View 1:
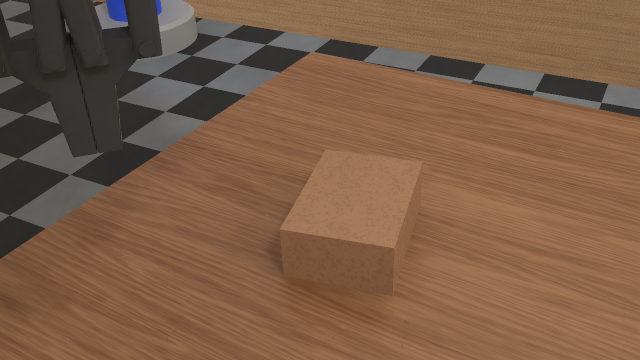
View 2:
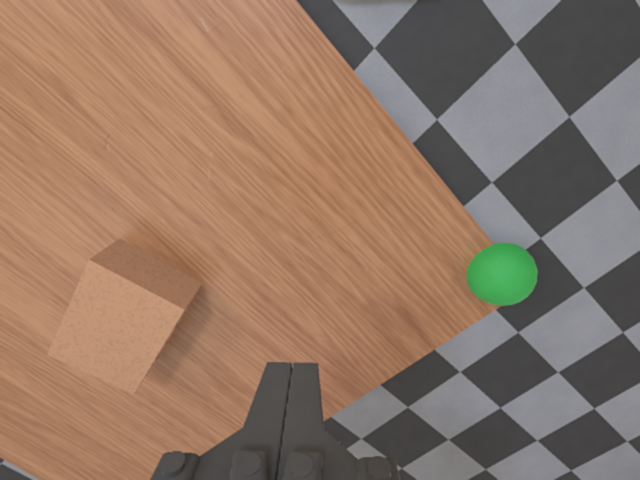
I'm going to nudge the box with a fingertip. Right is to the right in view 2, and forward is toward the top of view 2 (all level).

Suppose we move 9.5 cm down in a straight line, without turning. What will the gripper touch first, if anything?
The table
